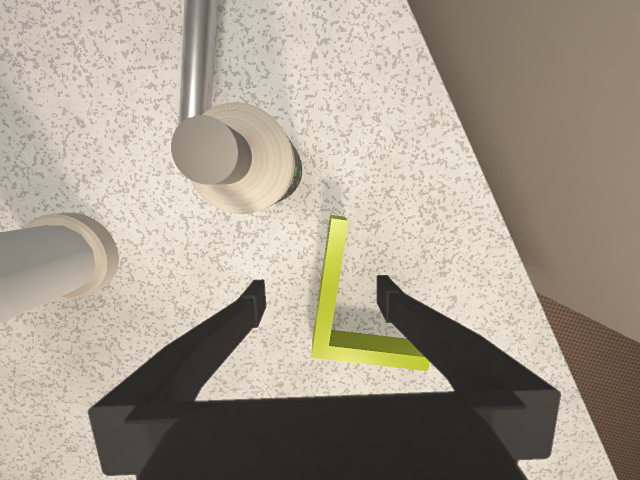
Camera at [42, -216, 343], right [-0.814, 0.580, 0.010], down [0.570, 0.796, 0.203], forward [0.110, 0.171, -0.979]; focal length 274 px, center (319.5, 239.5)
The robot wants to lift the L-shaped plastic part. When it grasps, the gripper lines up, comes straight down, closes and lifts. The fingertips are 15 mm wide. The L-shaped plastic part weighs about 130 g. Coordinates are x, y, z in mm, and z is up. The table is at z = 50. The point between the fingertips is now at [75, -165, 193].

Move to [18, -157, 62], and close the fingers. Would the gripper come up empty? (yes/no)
yes

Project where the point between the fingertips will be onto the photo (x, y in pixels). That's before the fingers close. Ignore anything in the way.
[369, 217]

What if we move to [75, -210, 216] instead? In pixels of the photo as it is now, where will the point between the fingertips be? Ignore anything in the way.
[265, 235]

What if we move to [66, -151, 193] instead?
[347, 301]

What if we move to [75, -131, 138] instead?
[344, 296]

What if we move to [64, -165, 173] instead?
[334, 270]

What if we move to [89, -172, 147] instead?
[300, 270]

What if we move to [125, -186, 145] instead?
[250, 281]

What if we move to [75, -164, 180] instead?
[321, 283]

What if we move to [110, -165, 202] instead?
[271, 330]
